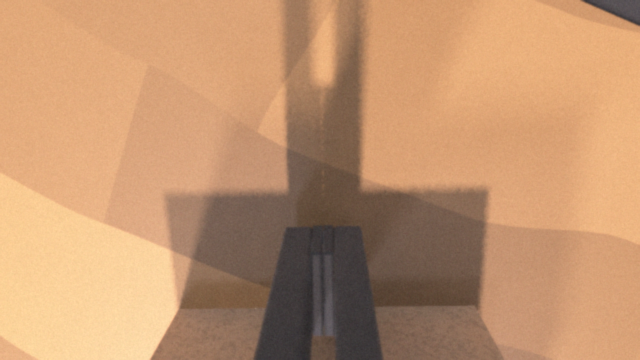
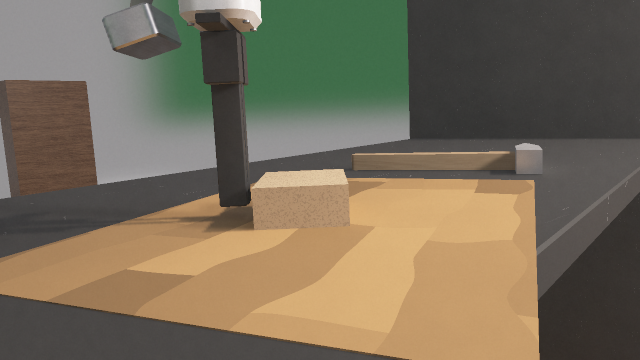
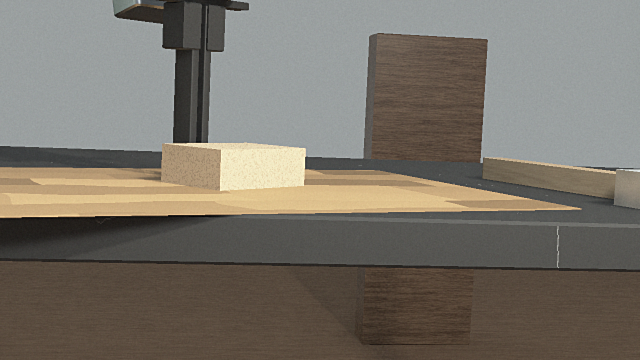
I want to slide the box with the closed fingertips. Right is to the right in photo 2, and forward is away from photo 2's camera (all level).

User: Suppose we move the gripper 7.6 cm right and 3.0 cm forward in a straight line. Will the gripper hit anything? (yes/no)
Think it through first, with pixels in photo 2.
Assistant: Path of the gripper's tip: (236, 204) to (336, 193)
Height above the table: 1.0 cm to 1.0 cm
After 1.0 cm, a finger hits the box at (261, 179).
Answer: yes
